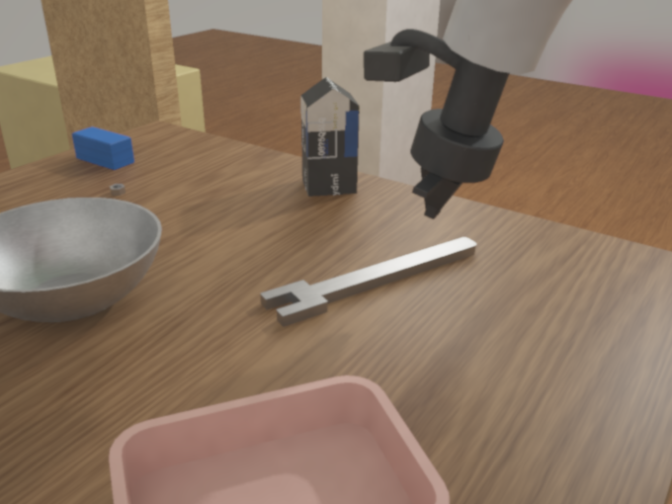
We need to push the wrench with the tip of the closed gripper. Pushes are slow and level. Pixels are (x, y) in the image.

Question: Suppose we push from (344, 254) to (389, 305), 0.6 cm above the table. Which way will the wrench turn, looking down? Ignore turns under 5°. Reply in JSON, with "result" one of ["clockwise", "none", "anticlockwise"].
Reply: {"result": "anticlockwise"}
